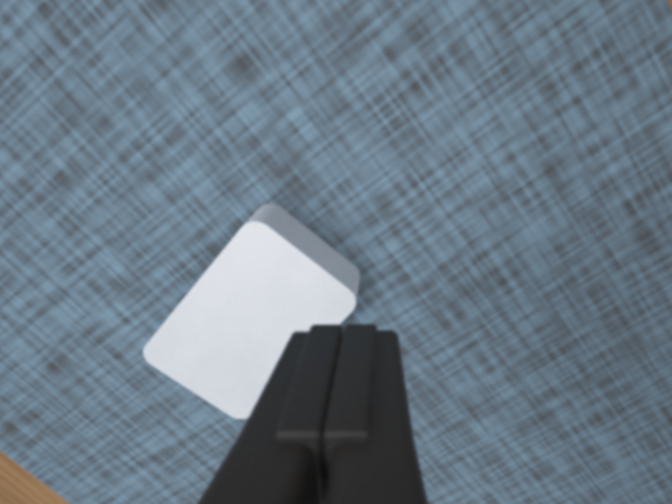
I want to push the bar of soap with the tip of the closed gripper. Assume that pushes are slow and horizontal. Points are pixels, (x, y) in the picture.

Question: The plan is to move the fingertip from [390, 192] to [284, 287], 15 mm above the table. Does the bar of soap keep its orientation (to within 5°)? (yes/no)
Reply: yes
